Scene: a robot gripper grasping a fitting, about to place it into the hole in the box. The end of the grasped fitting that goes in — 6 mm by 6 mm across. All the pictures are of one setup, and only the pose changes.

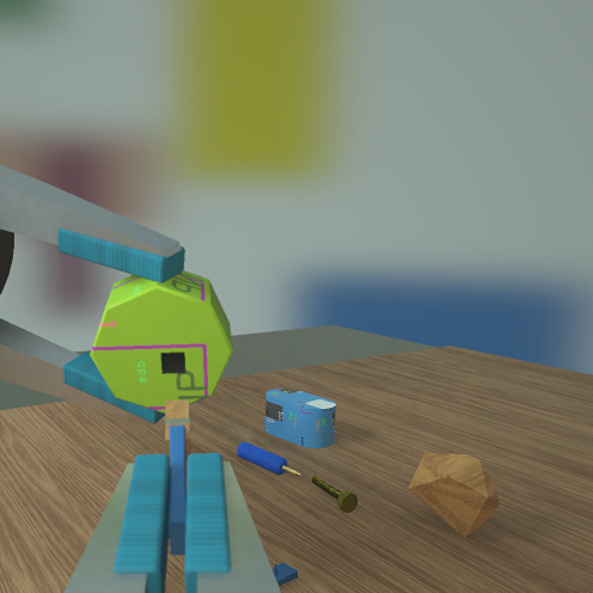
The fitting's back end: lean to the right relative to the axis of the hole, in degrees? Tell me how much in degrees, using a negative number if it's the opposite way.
2

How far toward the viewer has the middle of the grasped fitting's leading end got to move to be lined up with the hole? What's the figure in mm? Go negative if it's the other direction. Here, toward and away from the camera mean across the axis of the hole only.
6

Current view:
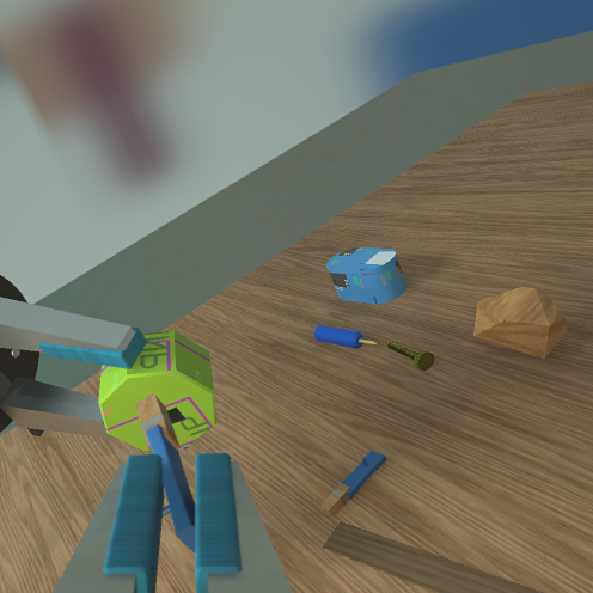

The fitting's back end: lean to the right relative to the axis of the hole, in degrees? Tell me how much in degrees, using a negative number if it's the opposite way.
12

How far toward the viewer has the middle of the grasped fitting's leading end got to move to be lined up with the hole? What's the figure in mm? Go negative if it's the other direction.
-33

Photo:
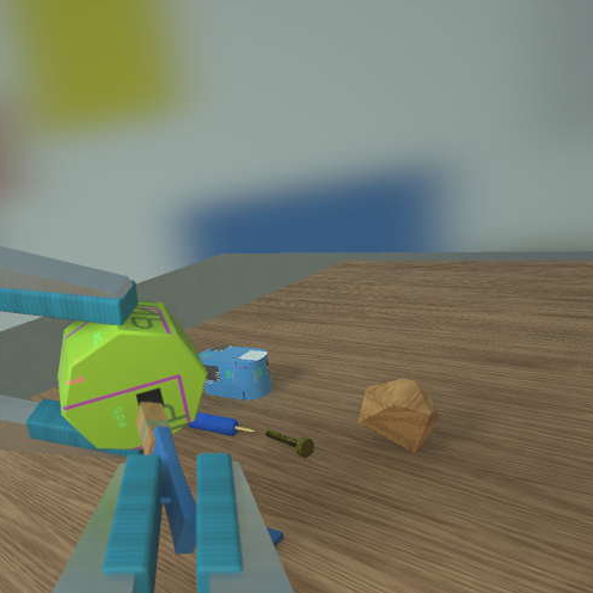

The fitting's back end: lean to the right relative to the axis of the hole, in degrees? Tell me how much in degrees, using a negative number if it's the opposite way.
0

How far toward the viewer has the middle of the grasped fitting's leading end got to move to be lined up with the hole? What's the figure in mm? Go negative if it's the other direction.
0

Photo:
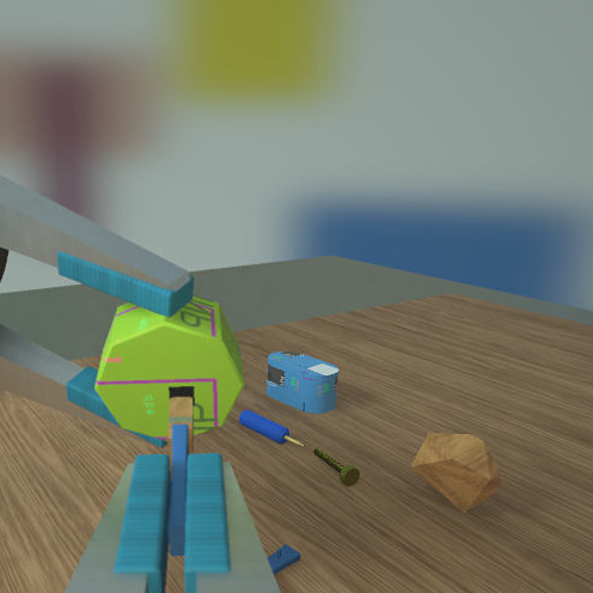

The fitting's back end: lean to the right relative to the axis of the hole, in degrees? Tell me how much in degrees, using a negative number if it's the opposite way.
0

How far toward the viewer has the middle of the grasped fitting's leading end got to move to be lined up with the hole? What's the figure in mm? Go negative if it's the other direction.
0

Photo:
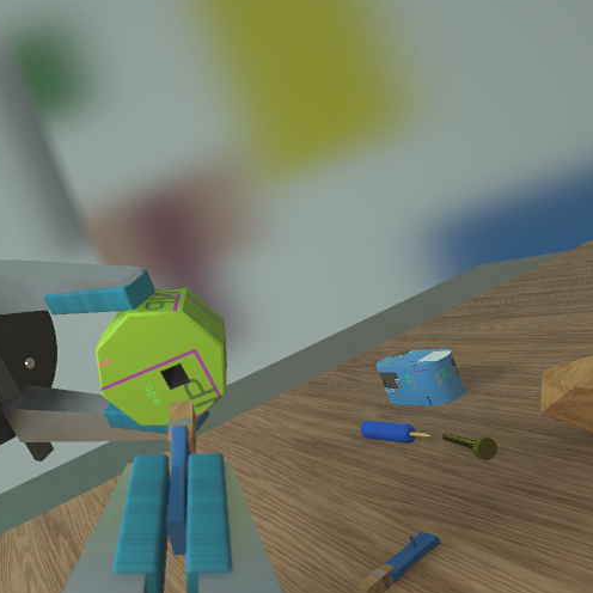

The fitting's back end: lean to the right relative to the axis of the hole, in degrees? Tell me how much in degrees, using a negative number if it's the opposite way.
4

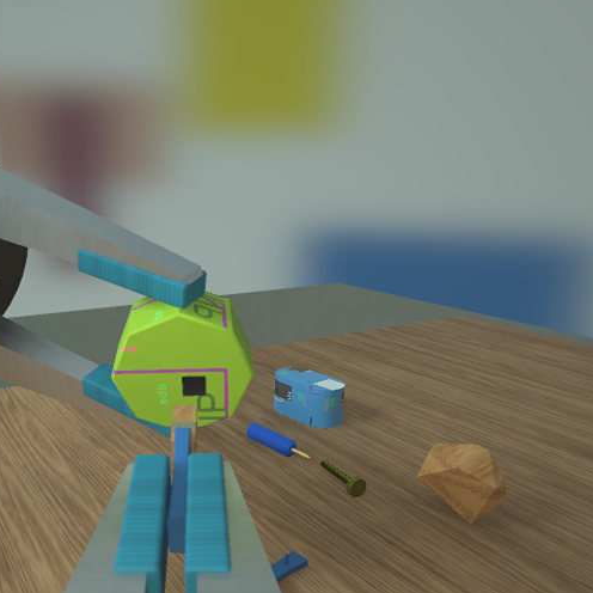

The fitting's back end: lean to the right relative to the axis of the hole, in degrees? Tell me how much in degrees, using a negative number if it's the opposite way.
-1

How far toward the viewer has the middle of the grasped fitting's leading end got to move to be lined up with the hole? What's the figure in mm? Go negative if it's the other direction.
1

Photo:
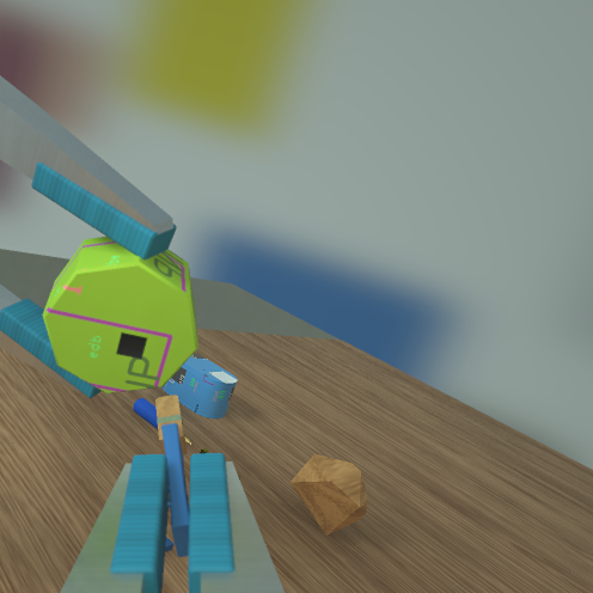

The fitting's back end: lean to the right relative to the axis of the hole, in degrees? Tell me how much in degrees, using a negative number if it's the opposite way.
4

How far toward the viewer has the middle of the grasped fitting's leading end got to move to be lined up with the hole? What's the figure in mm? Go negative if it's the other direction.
15
